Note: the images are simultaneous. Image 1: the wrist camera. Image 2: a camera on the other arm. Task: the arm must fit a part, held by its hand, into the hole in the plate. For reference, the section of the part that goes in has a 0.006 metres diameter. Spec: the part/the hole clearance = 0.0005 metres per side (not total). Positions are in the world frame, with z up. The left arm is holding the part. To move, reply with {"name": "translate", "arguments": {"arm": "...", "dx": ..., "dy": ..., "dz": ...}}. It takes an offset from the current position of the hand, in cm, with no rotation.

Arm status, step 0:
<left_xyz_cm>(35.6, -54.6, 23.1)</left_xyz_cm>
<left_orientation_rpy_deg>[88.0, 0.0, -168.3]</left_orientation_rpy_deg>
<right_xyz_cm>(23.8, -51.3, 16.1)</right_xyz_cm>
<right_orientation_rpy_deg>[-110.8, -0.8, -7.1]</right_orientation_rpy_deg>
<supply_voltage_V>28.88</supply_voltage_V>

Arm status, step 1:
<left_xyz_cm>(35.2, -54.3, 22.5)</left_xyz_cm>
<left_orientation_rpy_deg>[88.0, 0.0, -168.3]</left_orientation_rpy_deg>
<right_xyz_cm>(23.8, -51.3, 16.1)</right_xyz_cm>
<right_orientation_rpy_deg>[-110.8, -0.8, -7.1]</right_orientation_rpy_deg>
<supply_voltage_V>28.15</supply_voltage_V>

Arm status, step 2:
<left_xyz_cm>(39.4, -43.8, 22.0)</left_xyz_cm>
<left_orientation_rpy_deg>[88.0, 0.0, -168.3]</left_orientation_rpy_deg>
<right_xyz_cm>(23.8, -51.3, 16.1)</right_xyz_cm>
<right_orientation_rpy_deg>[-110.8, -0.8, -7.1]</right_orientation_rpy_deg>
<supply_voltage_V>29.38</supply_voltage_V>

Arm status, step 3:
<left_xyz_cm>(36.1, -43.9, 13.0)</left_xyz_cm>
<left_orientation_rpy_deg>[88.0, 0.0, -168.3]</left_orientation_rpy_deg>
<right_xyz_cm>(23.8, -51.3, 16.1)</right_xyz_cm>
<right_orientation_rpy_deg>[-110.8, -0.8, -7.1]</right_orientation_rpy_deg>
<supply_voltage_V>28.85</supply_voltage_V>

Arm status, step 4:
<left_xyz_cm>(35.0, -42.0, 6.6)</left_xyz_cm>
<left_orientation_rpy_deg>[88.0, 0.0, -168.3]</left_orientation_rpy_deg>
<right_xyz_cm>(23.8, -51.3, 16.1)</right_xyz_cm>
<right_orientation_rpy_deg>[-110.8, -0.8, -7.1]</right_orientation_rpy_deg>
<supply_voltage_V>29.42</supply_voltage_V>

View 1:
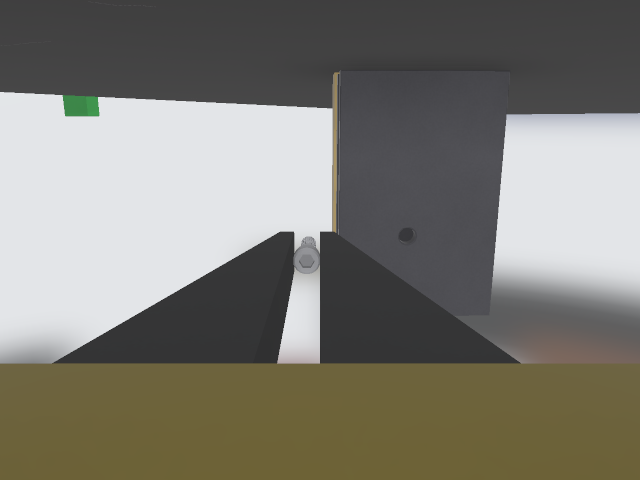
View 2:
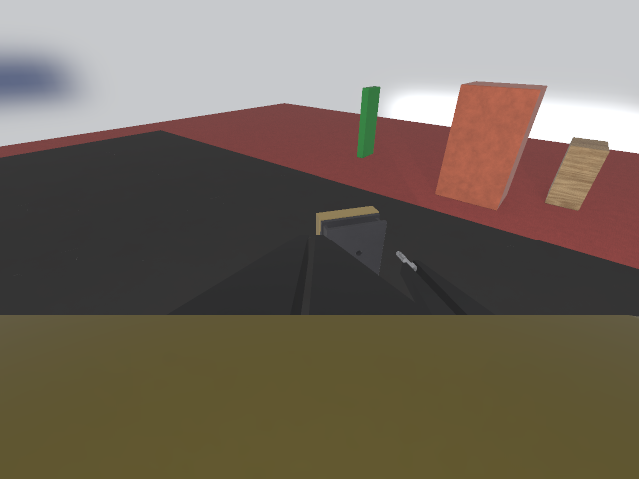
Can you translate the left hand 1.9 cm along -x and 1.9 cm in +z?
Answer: {"name": "translate", "arguments": {"arm": "left", "dx": -1.9, "dy": 0.0, "dz": 1.9}}
